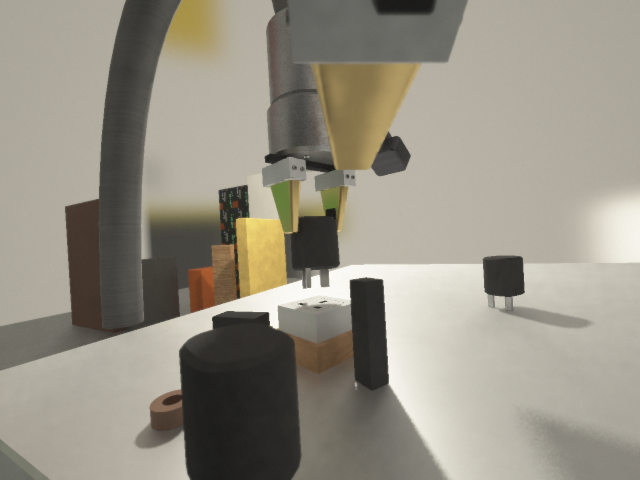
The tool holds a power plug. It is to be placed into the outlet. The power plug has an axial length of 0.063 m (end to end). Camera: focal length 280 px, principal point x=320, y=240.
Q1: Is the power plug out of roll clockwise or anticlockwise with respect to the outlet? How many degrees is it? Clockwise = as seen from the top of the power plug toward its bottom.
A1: Clockwise, 30°
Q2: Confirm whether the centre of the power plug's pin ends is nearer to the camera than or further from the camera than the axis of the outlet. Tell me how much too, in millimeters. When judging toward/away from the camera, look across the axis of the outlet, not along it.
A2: Can't tell exactly from this view: probably between 4.0 mm nearer and 13.0 mm further. I'd look again from closer, or from another side.
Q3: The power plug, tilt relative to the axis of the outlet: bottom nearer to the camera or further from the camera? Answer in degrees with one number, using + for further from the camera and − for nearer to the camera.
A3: -11
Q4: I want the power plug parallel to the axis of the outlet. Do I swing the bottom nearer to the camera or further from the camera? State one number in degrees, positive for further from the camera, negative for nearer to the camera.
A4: 11
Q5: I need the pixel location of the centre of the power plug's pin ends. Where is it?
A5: x=317, y=287
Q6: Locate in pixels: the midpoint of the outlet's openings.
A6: x=317, y=303
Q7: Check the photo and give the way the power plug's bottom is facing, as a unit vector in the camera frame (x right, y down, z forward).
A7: [0.06, 0.98, -0.19]
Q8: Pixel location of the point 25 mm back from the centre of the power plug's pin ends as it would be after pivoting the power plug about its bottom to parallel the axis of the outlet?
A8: x=315, y=260
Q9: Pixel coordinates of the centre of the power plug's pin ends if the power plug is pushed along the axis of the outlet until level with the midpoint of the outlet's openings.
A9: x=317, y=301
